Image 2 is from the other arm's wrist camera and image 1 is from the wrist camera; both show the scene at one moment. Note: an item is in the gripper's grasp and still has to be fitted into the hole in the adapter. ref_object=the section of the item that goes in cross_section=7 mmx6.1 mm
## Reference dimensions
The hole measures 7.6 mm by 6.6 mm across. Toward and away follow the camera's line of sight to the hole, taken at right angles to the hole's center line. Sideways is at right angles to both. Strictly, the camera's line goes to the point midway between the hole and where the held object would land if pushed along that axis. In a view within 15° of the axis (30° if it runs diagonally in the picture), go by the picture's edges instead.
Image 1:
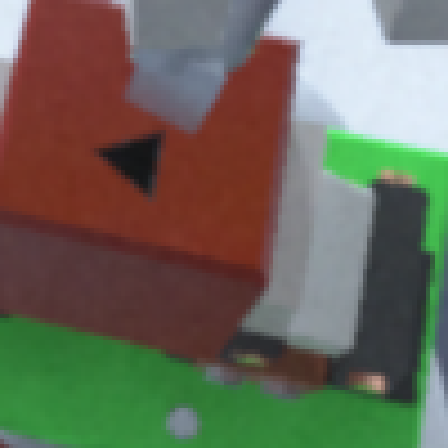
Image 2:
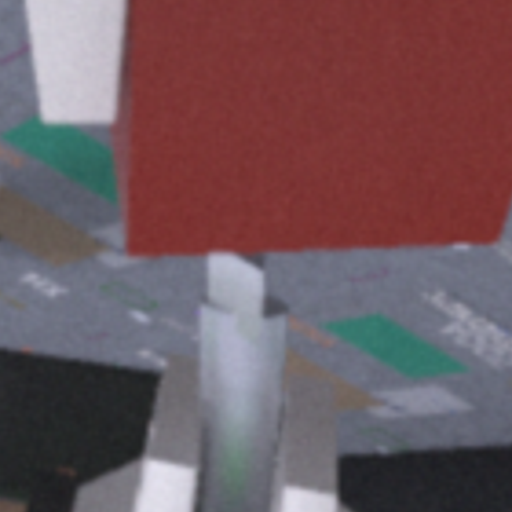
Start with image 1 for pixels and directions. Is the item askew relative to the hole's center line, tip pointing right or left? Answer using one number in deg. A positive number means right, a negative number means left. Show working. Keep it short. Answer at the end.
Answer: Tip at [166, 99]
10 mm back along its center line: [190, 52]
If it were straight, that would be at [184, 52]
The difference has a component of 6.0 px right
At about 12.09 px/mm, that's 6.0 / 12.09 = 0.5 mm
Its back end leans asin(0.5 / 10) = 3° that way, so its tip points left
Answer: -3

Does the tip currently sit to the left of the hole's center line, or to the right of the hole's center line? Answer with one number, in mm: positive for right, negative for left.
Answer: 0.7

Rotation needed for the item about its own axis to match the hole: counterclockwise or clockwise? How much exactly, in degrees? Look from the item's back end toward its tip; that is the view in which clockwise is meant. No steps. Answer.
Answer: Clockwise, 15°

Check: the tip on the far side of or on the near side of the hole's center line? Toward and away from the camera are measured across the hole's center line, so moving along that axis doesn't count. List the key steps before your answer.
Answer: Image 1: tip at [166, 99], hole at [136, 160]
Image 2: tip at [247, 247], hole at [264, 116]
Let g be the gap along the axis, d the offset away from image 1's camera, and s the offset to the right in image 1
s ≈ 0.7 mm
In image 1 it looks 6.1 mm out along the axis: 0.39 g + 0.92 d - 0.01 s = 6.1
In image 2 it looks 14.3 mm out along the axis: 0.77 g + 0.58 d - 0.26 s = 14.3
Solving: g = 20.3 mm, d = -2.0 mm
Answer: Near side

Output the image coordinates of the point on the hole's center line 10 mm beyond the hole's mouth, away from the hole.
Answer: [149, 123]

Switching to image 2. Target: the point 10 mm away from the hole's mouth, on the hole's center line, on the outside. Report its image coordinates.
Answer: [254, 191]

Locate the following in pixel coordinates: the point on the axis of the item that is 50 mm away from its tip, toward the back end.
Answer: [234, 500]

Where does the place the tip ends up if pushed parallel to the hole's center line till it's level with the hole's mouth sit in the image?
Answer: [265, 103]

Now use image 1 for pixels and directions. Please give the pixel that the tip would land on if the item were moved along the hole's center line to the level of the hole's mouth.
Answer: [137, 177]
